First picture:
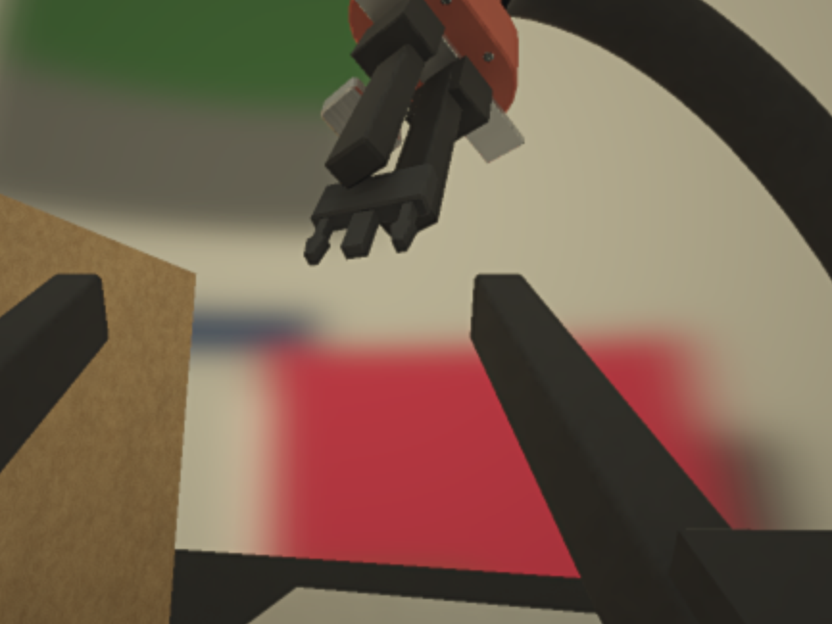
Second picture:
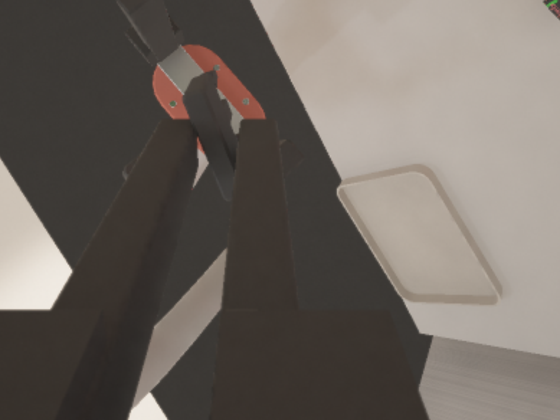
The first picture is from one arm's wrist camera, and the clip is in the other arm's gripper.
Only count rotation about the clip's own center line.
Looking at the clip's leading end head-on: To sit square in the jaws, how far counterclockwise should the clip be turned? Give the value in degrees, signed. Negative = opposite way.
19.3
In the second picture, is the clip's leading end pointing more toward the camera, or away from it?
away
